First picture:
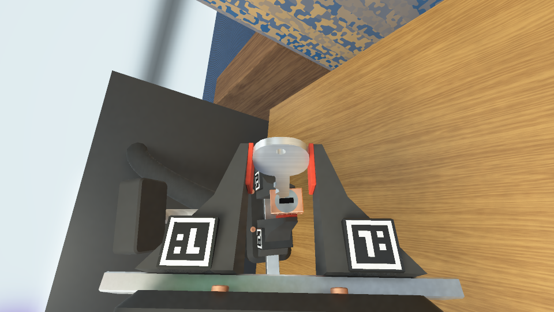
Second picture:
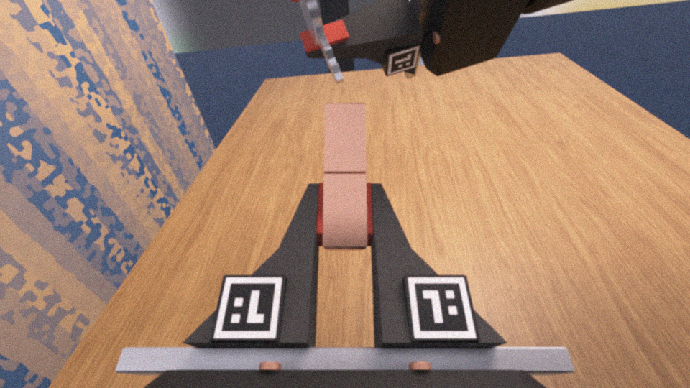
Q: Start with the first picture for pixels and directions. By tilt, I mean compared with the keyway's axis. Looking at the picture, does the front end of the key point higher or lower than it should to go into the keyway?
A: lower

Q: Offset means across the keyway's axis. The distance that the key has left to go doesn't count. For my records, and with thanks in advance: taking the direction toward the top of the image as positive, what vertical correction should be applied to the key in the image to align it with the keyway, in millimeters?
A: -1.6 mm

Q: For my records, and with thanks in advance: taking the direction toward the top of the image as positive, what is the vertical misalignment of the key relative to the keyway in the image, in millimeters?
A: +1.6 mm

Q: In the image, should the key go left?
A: No

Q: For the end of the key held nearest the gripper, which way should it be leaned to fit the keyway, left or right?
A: left

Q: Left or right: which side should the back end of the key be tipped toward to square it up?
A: Left

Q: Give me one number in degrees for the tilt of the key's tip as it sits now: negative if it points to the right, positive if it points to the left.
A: +3°
